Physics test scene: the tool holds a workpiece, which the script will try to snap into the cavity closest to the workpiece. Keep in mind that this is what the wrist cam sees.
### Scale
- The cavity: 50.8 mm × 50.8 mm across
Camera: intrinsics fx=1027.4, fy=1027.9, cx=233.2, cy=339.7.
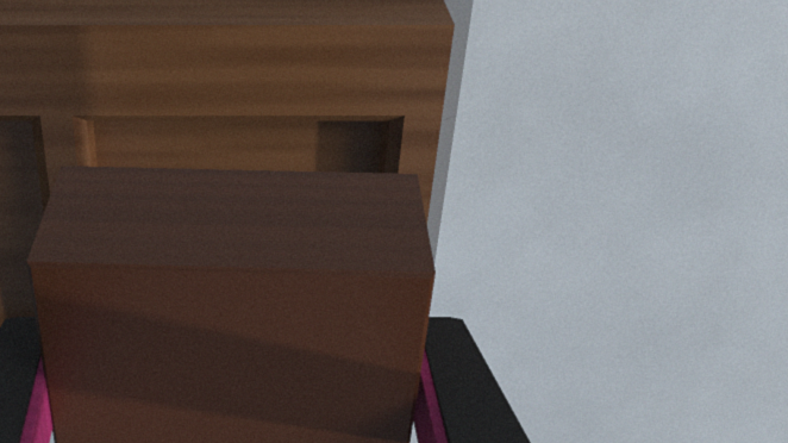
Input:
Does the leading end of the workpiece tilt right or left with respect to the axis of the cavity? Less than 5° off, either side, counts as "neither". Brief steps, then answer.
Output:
Leading end at (237, 309)
20 mm back along its center line: (231, 397)
If it were straight, that would be at (238, 397)
The difference has a component of 6.8 px left
At about 7.31 px/mm, that's 6.8 / 7.31 = 0.9 mm
Its rear end leans asin(0.9 / 20) = 3° that way, so its leading end points right
Answer: neither
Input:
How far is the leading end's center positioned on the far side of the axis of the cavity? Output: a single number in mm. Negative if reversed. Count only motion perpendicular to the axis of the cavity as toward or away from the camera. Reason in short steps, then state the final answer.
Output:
Leading end at (237, 309), cavity at (237, 253)
Gap along the axis ≈ 30.3 mm
Pushed straight in, it lands at (237, 205)
Its miss has a component of 48.3 px closer to the camera
Scale that way ≈ 4.76 px/mm
Offset = 48.3 / 4.76 = 10.1 mm
Answer: -10.1
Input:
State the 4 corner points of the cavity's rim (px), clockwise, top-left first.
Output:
(85, 126), (391, 126), (366, 361), (108, 361)
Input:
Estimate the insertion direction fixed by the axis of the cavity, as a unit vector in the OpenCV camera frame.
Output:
[0.00, -0.62, 0.78]
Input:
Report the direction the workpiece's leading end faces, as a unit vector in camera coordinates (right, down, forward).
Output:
[0.05, -0.62, 0.78]
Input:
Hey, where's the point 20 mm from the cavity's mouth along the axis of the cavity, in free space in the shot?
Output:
(238, 321)
